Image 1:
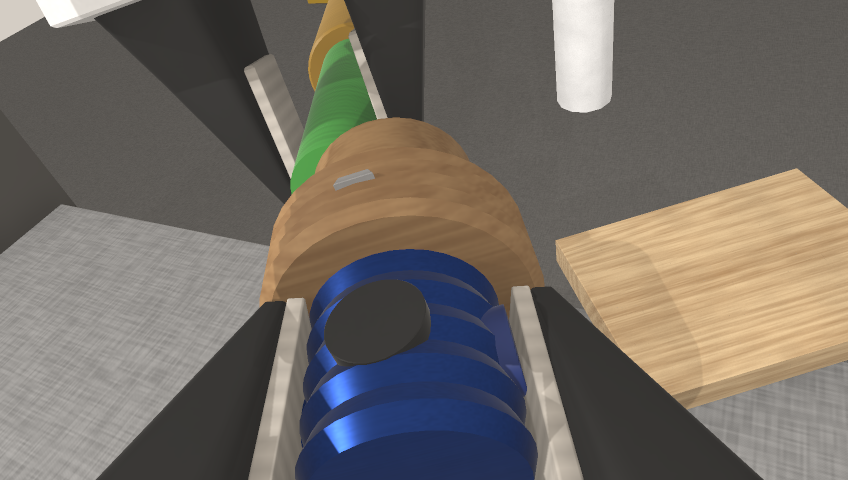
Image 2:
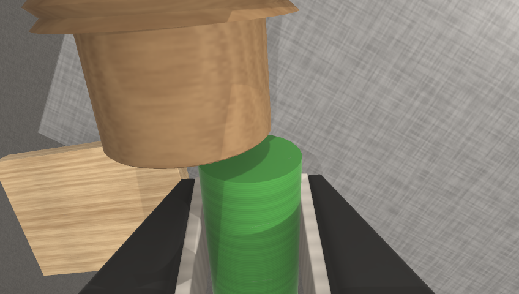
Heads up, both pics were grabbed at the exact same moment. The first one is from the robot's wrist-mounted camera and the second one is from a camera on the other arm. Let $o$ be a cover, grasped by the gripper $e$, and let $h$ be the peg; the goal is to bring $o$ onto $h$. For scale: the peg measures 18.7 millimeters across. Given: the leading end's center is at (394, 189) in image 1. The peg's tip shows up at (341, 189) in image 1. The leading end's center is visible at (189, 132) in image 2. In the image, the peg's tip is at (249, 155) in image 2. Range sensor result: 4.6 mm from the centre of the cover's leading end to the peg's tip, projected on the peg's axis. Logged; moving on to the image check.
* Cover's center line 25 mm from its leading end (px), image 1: (402, 286)
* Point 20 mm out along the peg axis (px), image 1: (331, 255)
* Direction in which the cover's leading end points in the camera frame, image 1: [-0.08, -0.62, 0.78]
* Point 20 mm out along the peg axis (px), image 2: (244, 40)
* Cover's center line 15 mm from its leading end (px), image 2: (176, 44)
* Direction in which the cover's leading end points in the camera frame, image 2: [0.06, 0.91, 0.40]
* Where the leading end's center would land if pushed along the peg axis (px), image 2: (192, 155)
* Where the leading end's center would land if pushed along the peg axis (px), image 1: (394, 176)
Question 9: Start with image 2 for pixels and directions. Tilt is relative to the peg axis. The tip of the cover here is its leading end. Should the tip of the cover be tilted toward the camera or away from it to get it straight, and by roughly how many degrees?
Away from the camera, 3°
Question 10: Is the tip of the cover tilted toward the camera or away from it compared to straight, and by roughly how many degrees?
Toward the camera, 3°
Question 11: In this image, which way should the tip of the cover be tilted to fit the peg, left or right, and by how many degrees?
Left, 2 degrees
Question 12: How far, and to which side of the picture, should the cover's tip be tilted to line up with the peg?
2° to the left
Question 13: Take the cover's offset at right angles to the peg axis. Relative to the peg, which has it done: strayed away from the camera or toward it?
away
